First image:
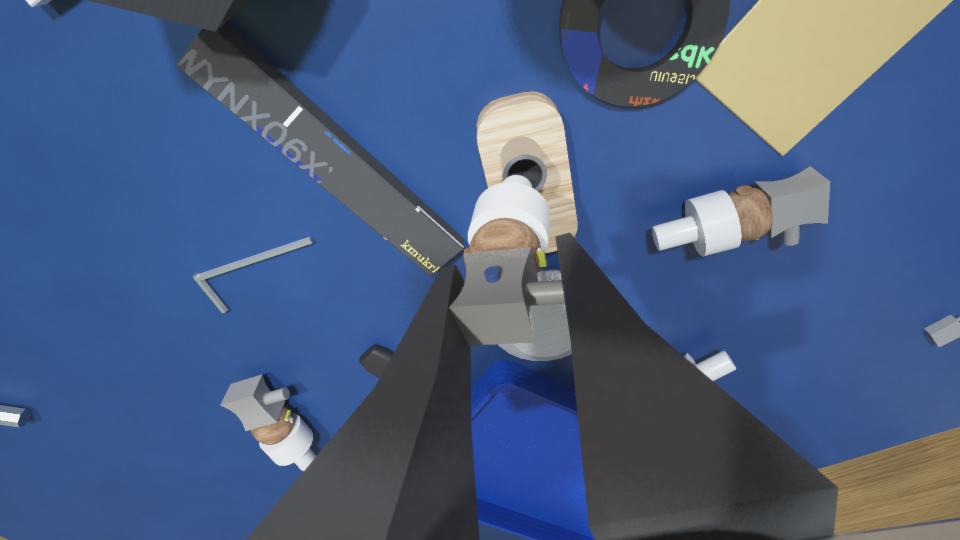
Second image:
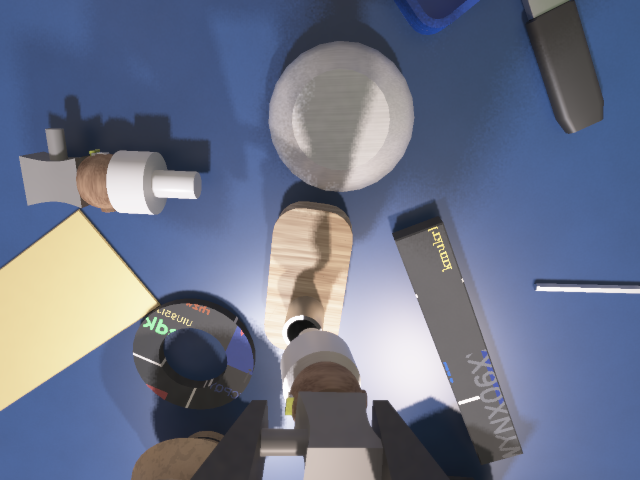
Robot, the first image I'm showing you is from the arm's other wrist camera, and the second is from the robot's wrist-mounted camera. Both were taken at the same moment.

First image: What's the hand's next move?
Swing the grasped part's rear end 10.5 degrees right and 4.6 degrees to the near side, pivoting on its leading end. Shift the grasped part 3 mm right and 1 mm to the near side. Then guide it straight in.

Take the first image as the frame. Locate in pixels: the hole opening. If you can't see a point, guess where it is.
(524, 175)

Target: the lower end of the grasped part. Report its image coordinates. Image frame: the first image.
(516, 187)

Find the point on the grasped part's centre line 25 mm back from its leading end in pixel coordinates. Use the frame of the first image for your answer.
(508, 234)

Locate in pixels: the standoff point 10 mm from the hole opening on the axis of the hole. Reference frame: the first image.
(527, 188)

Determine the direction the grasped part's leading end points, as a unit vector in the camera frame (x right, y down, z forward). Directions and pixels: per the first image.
[0.15, -0.65, 0.74]

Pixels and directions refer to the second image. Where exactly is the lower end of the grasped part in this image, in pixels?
(310, 340)

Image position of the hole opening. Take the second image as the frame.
(302, 333)

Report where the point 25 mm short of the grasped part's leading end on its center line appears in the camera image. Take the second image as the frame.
(320, 380)

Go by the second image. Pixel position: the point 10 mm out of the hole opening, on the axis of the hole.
(299, 348)

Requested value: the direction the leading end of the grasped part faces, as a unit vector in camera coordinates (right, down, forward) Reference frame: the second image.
[-0.14, -0.26, 0.96]

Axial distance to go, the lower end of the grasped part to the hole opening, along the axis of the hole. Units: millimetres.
5 mm

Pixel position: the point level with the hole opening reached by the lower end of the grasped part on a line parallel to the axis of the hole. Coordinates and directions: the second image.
(311, 332)

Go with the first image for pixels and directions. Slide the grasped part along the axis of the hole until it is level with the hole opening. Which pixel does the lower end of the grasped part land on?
(515, 180)
